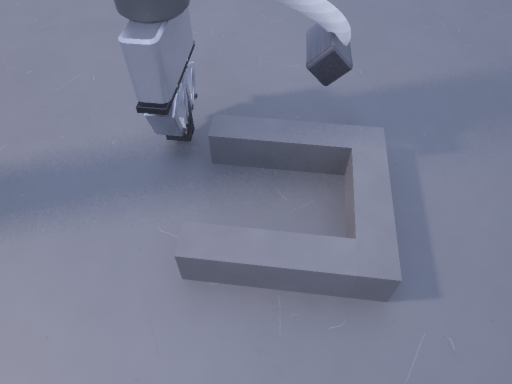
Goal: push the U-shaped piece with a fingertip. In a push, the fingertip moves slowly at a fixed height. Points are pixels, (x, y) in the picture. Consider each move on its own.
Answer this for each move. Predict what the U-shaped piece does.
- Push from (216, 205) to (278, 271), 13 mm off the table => It slides, and turns counterclockwise by about 30° (seen from above).
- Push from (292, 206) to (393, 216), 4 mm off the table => It slides along with almost no turn.
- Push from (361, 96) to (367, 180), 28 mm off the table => It slides, and turns clockwise by about 20° (seen from above).
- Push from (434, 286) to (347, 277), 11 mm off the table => It slides, and turns clockwise by about 15° (seen from above).
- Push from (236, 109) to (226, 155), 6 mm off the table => It slides, and turns counterclockwise by about 20° (seen from above).
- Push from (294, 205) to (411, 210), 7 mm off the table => It slides along with almost no turn.
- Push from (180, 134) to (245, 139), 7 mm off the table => It slides, and turns clockwise by about 10° (seen from above).
